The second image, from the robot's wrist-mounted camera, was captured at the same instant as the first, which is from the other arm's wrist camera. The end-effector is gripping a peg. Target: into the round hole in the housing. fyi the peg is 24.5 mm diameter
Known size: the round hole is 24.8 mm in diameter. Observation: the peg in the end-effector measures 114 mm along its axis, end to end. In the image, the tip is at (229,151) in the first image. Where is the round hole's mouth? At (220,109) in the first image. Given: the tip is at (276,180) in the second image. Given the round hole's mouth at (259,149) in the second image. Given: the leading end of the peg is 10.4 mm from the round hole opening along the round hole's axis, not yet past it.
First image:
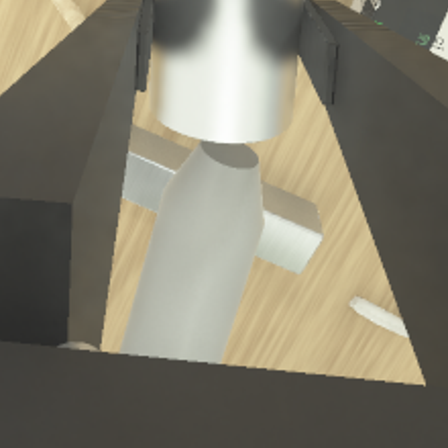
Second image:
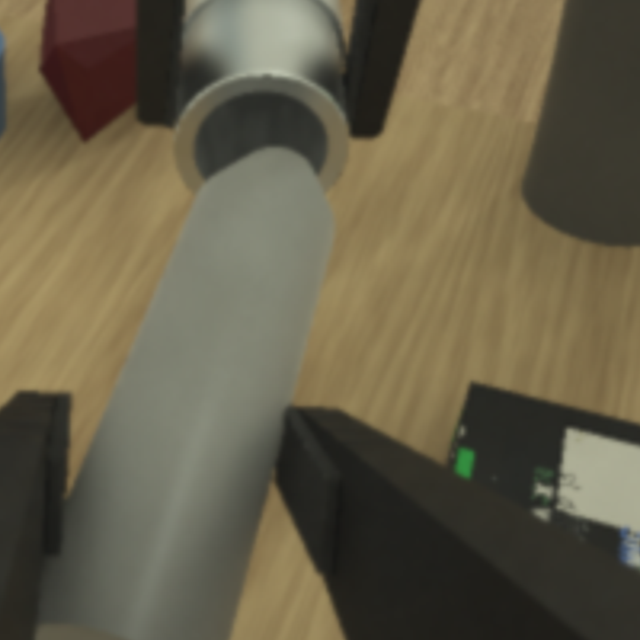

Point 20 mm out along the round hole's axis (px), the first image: (214,188)
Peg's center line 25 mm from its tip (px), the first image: (202,243)
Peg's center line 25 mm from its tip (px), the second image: (250,257)
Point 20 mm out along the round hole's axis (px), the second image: (260,208)
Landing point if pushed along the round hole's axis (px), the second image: (275,150)
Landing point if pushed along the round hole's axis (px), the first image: (232,110)
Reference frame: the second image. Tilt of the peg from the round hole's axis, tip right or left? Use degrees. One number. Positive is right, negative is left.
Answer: 11
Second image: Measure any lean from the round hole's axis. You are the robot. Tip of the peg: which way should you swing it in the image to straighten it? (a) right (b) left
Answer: b
